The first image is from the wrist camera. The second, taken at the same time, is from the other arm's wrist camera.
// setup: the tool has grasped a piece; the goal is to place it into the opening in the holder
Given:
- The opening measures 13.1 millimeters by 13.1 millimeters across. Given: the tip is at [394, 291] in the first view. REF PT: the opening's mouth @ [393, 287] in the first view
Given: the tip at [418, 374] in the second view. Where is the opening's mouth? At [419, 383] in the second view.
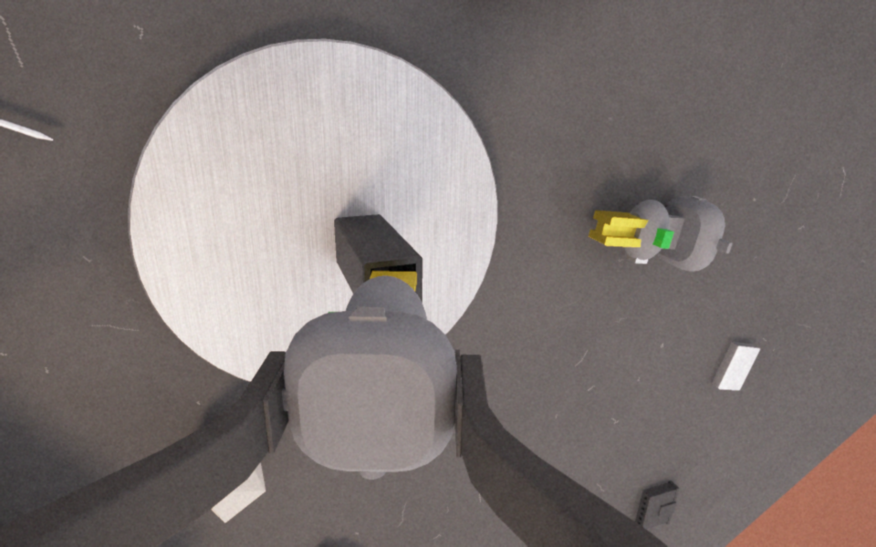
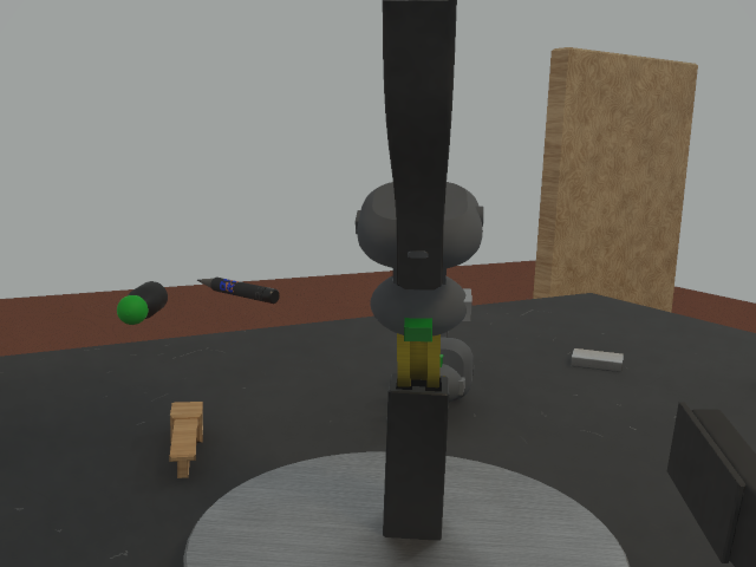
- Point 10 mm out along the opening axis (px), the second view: [420, 350]
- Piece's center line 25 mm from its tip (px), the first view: [385, 332]
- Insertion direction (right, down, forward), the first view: [-0.35, -0.36, 0.86]

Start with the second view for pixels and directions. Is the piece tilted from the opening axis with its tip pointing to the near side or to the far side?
Far side

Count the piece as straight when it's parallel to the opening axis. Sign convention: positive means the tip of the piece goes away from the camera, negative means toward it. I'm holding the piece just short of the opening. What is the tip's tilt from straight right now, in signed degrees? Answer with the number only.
21.0
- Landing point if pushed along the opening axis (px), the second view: [418, 383]
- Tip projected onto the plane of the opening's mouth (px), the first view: [392, 287]
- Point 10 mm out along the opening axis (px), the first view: [404, 302]
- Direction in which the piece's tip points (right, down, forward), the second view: [0.02, 0.85, 0.52]
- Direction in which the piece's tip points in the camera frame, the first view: [0.01, -0.35, 0.94]
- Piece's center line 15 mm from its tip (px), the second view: [419, 332]

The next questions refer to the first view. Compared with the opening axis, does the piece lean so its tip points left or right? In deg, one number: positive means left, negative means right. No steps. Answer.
-20.9

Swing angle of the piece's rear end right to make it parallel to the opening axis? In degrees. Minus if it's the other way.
20.9
